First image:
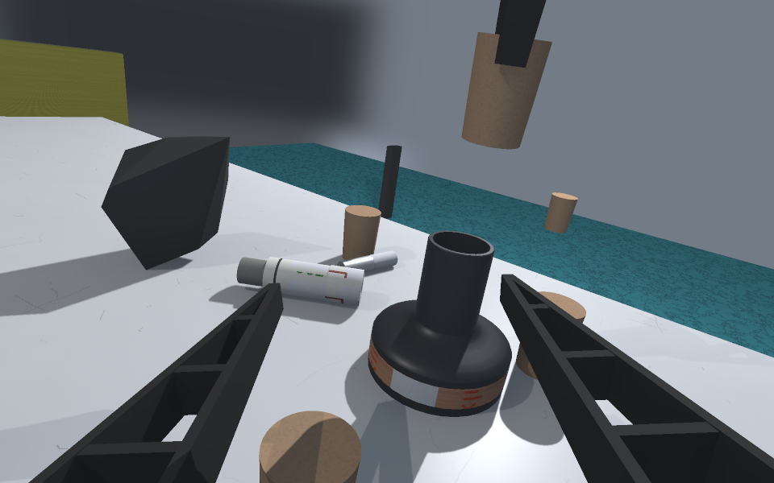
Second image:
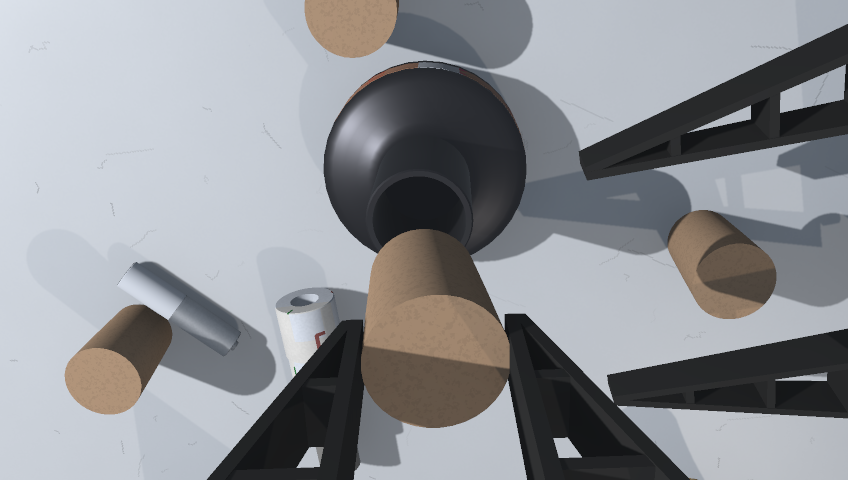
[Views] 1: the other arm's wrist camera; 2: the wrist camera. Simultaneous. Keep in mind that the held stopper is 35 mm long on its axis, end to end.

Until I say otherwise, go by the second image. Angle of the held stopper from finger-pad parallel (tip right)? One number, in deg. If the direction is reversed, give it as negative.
-3

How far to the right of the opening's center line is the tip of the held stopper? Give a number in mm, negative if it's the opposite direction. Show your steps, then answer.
Tip at (423, 278), opening at (419, 221)
Gap along the axis ≈ 42.3 mm
Pushed straight in, it lands at (428, 211)
Its miss has a component of 8.2 px right
Scale that way ≈ 3.92 px/mm
Offset = 8.2 / 3.92 = 2.1 mm
So: +2.1

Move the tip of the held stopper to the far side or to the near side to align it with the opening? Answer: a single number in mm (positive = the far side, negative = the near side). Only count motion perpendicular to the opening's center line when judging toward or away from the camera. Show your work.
The second image: tip at (423, 278), opening at (419, 221)
The first image: tip at (490, 141), opening at (461, 242)
Let g be the gap along the axis, d the offset away from the second image's camera, and s the offset to the right in the second image
s ≈ 2.1 mm
In the second image it looks 11.5 mm out along the axis: 0.34 g + 0.94 d - 0.01 s = 11.5
In the first image it looks 39.2 mm out along the axis: 0.94 g + 0.02 d - 0.33 s = 39.2
Solving: g = 42.5 mm, d = -3.1 mm
So: +3.1

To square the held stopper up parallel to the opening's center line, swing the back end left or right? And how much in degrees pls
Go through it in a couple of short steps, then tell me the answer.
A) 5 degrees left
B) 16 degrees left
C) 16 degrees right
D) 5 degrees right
Tip at (423, 278)
30 mm back along its center line: (434, 348)
If it were straight, that would be at (417, 349)
The difference has a component of 16.3 px right
At about 5.9 px/mm, that's 16.3 / 5.9 = 2.8 mm
Its back end leans asin(2.8 / 30) = 5° that way, so its tip points left
So: A

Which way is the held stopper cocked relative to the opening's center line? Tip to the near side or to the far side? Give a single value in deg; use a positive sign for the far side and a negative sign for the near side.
+1
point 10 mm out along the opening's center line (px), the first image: (466, 219)
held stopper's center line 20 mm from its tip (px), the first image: (503, 84)
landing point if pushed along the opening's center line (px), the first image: (467, 245)
